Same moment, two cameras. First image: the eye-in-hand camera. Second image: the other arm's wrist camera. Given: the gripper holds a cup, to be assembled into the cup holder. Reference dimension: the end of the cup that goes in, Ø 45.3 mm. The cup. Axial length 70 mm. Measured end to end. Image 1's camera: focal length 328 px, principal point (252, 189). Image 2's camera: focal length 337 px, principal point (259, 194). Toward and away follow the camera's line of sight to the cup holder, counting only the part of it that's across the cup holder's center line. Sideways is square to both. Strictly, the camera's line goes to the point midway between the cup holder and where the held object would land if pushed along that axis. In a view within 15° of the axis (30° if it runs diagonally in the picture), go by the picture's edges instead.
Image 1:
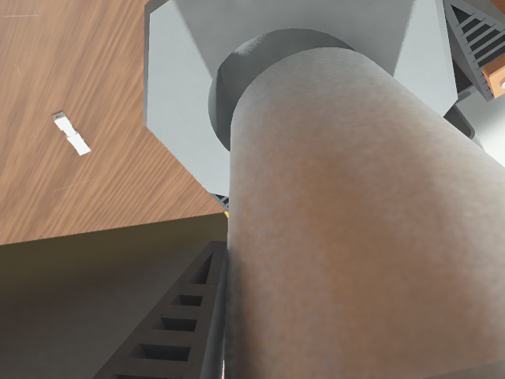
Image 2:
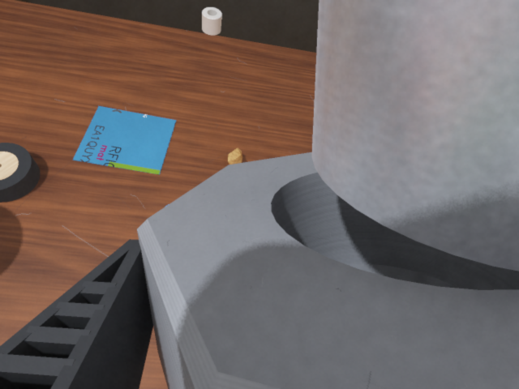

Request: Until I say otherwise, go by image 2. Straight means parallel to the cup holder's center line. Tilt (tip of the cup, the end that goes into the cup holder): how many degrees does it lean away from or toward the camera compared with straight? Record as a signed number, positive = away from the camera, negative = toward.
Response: 7°
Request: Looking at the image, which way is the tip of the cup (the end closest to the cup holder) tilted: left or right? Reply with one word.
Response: left
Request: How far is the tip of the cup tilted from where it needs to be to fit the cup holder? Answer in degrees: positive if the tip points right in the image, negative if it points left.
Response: -11°
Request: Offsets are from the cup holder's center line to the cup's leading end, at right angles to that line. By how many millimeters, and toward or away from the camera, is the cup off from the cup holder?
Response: 1.1 mm toward the camera.
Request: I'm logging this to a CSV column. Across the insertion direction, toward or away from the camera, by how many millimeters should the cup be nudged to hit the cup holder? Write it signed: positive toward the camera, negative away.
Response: -1.1
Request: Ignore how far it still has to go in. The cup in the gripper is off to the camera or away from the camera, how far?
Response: To the camera, 1.1 mm.
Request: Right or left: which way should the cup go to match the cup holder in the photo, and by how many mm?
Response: Left, 5.6 mm
